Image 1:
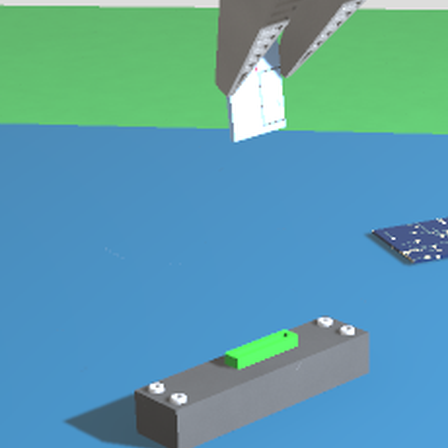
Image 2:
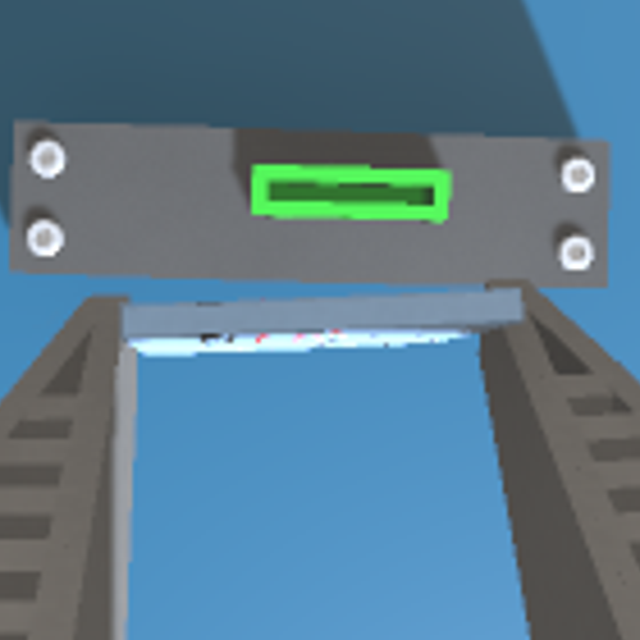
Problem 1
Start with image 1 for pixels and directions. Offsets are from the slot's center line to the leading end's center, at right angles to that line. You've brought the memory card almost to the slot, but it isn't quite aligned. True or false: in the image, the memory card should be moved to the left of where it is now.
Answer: True
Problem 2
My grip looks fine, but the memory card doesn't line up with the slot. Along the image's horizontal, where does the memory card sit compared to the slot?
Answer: To the right of it.
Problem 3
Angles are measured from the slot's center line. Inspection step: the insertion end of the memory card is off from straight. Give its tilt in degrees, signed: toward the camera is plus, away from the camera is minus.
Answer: 6°
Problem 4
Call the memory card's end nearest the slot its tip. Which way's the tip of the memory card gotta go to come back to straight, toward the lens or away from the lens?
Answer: Away
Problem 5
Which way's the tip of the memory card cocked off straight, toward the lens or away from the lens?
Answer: Toward
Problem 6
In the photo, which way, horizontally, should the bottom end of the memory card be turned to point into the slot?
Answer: Left
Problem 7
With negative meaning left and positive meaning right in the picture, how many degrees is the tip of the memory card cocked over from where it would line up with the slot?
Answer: 3°
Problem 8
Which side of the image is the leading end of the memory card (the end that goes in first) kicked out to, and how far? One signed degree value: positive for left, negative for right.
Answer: -3°
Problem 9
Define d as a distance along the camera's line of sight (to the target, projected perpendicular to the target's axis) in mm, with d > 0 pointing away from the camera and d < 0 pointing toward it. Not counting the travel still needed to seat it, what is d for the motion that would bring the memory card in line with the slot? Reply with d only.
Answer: 19.3
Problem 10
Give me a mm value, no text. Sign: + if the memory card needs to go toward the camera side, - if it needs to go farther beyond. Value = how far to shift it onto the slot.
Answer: -19.3
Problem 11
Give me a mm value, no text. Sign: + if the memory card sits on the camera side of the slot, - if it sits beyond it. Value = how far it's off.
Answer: 19.3
